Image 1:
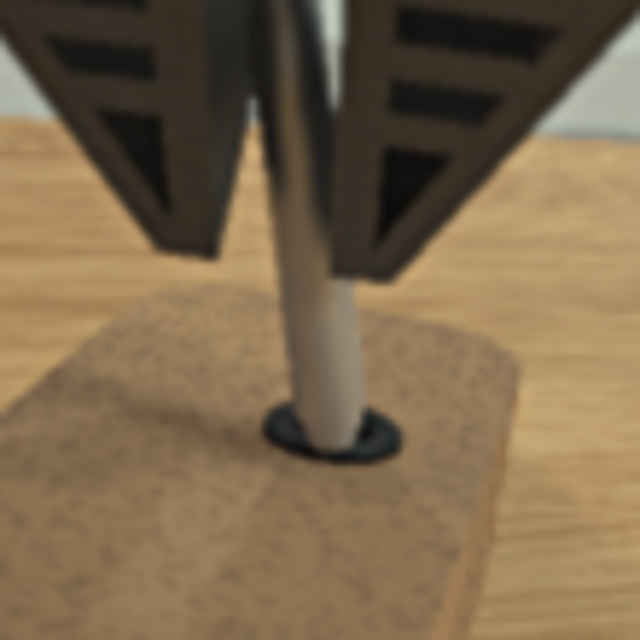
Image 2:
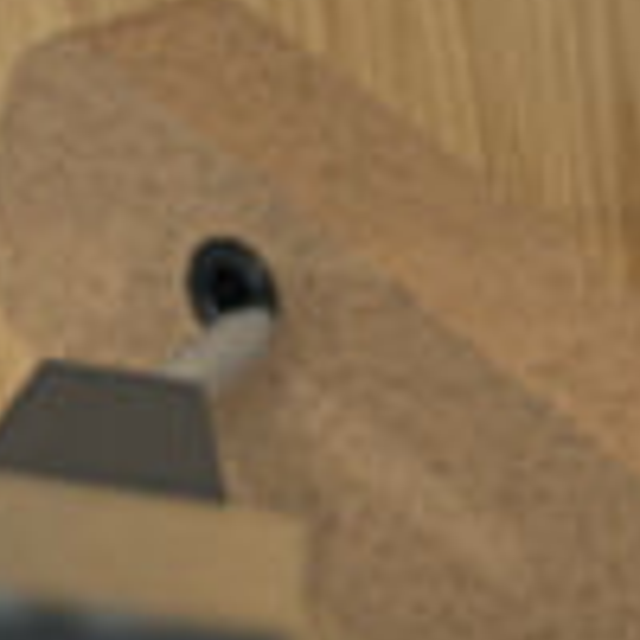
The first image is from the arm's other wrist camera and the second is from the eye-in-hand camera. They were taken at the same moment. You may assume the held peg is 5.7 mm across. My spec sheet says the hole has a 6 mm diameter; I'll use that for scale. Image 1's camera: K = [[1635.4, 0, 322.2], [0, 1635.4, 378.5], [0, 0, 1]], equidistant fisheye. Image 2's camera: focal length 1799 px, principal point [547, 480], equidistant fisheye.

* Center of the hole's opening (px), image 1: [334, 423]
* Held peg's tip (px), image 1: [334, 442]
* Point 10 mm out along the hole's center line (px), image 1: [349, 304]
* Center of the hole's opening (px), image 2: [225, 296]
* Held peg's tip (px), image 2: [264, 321]
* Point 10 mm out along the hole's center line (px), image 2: [151, 331]
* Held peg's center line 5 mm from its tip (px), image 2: [227, 349]
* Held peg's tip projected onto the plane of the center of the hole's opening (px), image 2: [268, 320]
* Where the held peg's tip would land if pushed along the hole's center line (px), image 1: [333, 448]

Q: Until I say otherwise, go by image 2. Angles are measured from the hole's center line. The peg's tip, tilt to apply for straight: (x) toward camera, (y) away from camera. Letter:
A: y

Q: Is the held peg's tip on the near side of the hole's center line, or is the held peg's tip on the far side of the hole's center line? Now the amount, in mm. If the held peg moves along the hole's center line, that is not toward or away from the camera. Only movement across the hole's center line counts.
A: Near side, 4 mm

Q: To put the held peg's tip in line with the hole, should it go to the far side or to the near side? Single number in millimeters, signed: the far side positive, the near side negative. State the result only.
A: 4

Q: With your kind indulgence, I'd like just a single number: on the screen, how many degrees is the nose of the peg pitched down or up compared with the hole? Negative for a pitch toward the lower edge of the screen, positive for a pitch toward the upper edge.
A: +10°

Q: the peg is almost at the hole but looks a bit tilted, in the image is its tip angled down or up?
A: its tip is angled up.
